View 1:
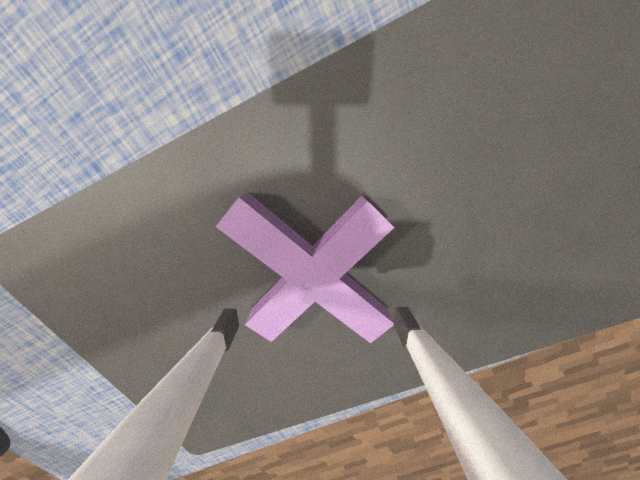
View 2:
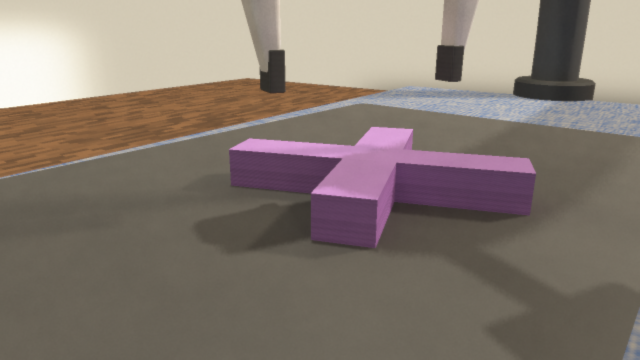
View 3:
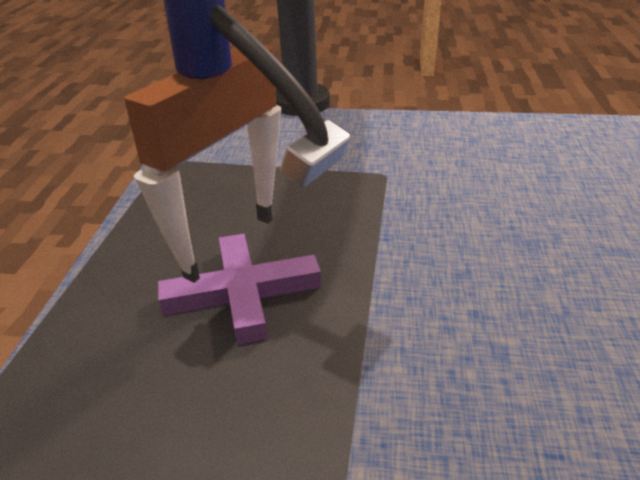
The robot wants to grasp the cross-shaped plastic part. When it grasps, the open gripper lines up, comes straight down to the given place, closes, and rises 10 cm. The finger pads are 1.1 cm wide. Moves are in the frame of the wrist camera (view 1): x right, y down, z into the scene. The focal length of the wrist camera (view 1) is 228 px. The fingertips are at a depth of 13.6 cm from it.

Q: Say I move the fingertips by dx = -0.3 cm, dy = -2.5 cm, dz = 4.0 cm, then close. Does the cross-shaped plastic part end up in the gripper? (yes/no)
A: yes
